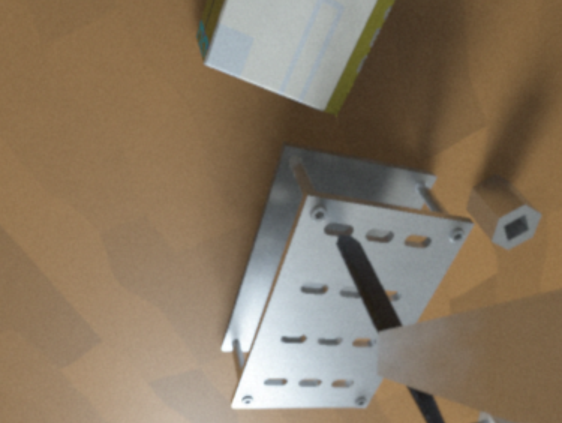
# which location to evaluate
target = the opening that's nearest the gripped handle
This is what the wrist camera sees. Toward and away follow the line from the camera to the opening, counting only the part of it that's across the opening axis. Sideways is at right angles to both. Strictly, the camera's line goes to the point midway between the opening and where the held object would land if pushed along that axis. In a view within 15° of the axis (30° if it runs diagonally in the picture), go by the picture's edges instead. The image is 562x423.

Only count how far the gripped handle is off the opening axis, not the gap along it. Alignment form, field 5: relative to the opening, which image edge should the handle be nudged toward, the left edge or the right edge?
Left edge
